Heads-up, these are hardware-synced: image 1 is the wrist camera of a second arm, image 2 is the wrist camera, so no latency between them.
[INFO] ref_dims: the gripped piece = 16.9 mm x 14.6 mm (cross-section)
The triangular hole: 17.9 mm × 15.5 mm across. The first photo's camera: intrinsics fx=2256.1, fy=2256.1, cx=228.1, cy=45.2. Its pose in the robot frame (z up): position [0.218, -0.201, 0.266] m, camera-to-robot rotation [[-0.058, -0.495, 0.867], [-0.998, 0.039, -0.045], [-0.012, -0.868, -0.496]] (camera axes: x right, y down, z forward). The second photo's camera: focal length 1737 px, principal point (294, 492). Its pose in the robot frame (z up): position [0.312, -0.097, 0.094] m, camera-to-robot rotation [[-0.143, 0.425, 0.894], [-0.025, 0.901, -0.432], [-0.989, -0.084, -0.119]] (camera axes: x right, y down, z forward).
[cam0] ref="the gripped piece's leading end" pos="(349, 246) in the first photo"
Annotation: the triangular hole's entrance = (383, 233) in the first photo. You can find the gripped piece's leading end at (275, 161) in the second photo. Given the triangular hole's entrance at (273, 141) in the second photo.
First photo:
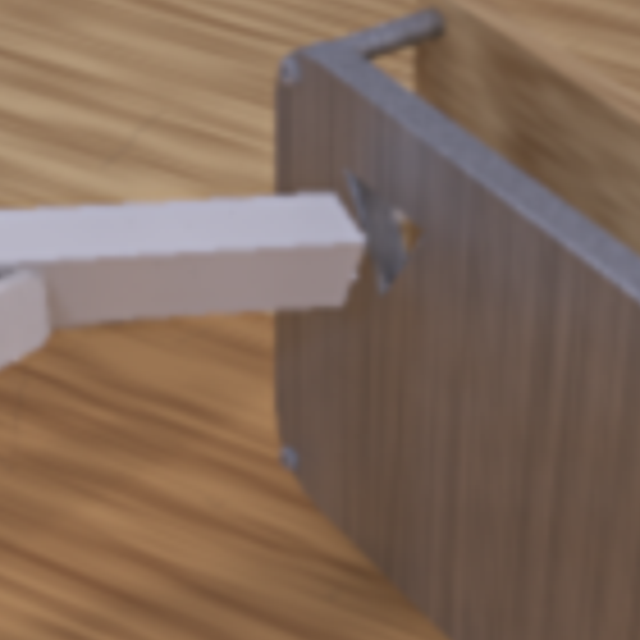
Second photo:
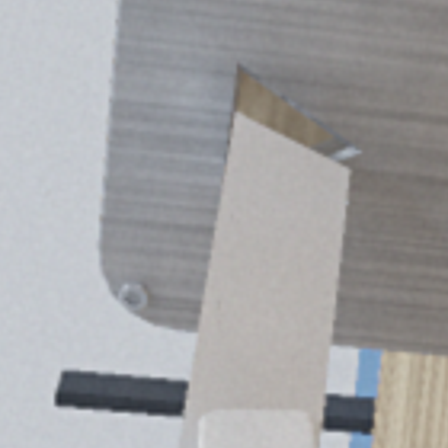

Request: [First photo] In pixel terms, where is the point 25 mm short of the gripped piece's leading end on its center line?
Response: (185, 256)

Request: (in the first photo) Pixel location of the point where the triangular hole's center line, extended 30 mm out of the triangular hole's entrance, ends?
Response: (214, 298)

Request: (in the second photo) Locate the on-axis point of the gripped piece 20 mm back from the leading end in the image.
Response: (258, 275)

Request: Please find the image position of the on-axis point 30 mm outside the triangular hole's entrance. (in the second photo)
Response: (282, 248)

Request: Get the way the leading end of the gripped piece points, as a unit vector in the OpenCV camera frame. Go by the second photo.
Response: [0.10, -0.81, 0.58]

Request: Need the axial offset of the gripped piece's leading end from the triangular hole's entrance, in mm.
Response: 6.3

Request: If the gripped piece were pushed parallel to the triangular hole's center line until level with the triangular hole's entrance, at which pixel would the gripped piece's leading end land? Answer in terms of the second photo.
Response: (273, 141)

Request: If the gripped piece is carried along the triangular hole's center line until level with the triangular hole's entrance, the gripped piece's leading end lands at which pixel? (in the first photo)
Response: (384, 233)

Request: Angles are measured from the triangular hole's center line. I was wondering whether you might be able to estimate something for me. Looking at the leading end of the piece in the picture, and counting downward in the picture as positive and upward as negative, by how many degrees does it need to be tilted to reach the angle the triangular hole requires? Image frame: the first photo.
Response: -17°

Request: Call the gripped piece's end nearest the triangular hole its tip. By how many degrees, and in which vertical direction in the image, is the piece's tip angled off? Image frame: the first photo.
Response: 17° down

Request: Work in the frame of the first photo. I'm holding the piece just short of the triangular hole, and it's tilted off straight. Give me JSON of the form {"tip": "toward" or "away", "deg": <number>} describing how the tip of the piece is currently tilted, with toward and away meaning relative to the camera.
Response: {"tip": "toward", "deg": 11}

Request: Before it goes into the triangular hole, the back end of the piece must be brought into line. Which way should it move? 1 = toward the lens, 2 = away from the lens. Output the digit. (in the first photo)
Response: 1

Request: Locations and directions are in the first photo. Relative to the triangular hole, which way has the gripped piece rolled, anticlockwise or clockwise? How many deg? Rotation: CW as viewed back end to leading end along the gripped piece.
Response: 7° anticlockwise

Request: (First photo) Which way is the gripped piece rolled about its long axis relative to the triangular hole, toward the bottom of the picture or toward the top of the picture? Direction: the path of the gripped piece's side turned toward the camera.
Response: up

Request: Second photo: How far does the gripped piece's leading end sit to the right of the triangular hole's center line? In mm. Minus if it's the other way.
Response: 0.0

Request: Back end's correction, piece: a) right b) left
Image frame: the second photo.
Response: a

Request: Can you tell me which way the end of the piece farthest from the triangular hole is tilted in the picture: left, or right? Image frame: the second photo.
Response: Left
